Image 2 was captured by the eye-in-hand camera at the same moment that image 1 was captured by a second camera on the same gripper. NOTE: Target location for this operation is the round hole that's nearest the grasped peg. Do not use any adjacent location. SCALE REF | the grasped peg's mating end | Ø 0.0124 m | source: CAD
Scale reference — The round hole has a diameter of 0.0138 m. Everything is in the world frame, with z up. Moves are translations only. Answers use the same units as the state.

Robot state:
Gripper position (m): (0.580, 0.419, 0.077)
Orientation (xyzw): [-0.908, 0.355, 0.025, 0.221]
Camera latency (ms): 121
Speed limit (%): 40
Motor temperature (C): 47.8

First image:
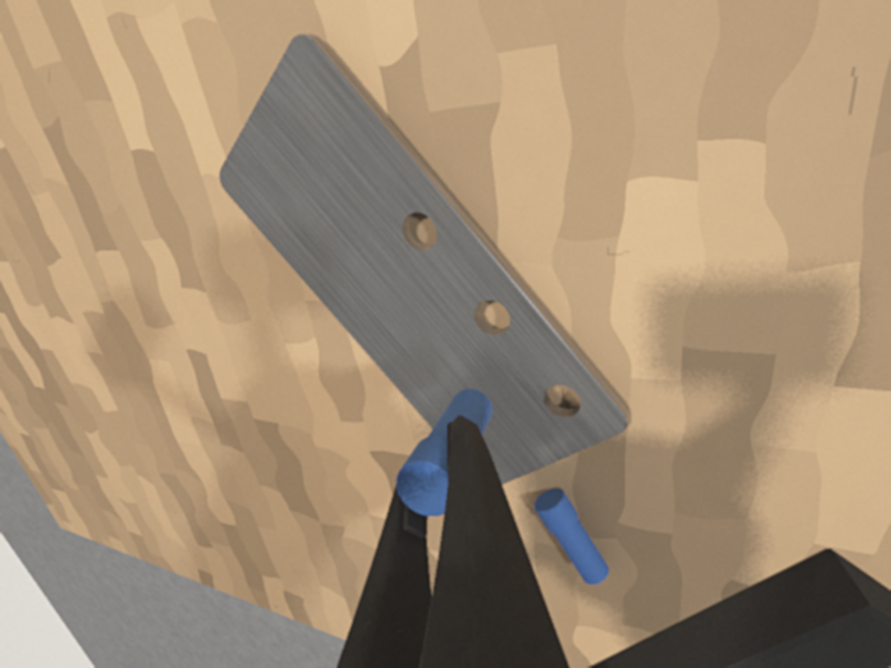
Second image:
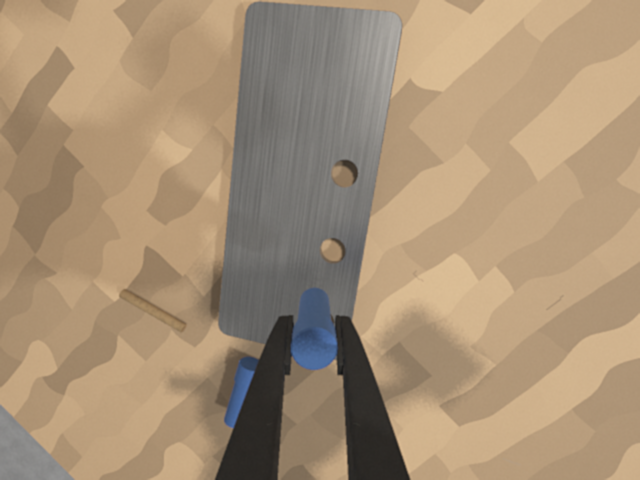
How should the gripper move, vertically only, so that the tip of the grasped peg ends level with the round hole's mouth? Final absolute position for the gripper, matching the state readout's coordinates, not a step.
(0.580, 0.419, 0.035)
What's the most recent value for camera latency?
121 ms
